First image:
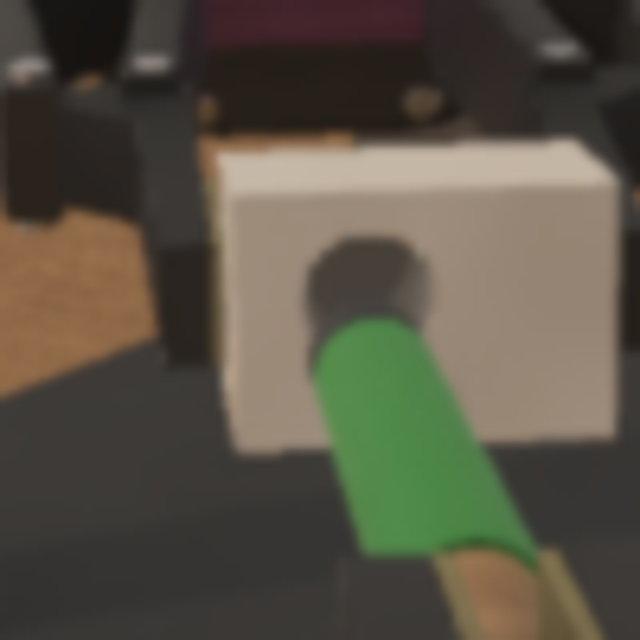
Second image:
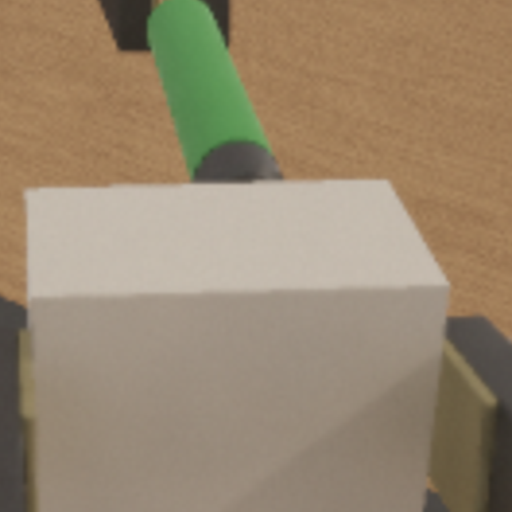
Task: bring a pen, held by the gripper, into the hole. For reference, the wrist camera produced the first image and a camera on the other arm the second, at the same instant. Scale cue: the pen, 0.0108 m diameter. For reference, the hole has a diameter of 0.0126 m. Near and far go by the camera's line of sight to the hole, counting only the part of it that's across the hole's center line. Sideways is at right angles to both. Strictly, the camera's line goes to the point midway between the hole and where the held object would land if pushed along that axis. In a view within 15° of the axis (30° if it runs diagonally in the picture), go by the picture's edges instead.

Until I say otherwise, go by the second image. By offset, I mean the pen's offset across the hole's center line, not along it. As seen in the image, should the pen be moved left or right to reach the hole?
Left
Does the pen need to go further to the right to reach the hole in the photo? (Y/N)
N
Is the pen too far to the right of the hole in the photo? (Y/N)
Y
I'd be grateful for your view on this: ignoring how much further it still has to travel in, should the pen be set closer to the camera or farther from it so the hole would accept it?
closer
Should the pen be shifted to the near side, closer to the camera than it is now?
Yes
